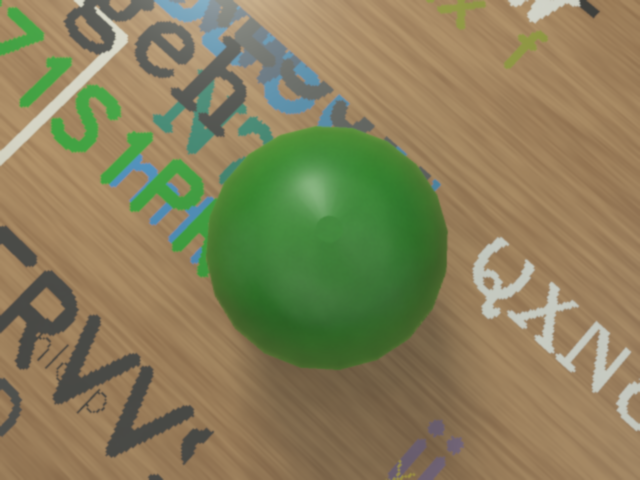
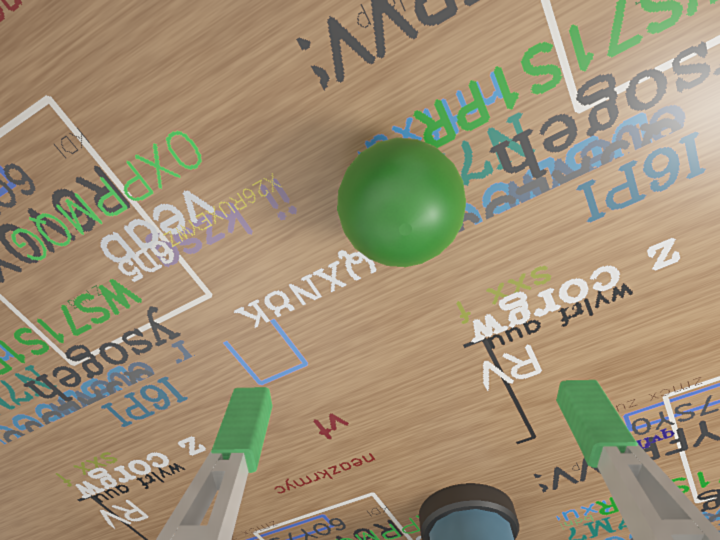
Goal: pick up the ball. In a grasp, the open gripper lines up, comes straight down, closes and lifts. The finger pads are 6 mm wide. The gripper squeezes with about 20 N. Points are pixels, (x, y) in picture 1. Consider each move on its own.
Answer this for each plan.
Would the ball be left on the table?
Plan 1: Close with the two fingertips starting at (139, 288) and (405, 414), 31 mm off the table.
Yes
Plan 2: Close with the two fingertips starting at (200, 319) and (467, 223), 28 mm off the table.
No
